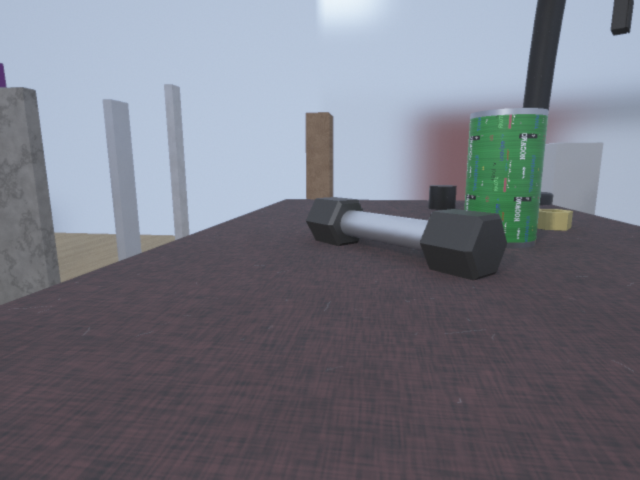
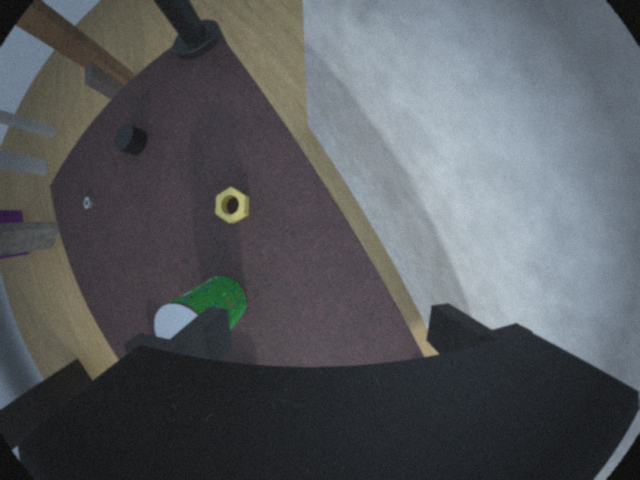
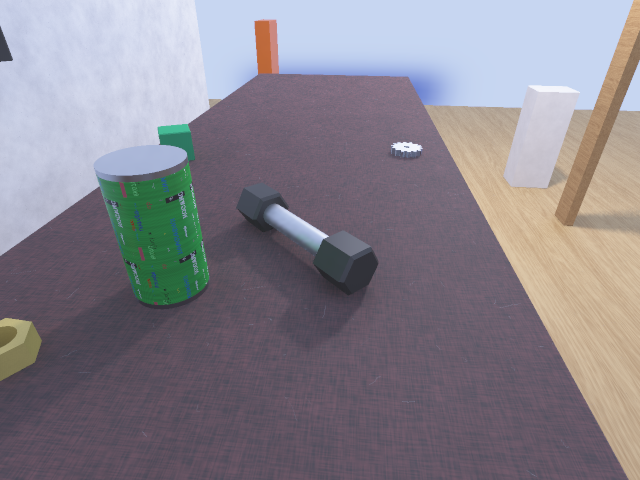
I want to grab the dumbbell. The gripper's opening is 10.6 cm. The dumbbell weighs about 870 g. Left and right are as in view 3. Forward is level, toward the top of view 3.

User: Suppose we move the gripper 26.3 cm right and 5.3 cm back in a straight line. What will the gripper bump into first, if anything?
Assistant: Nothing
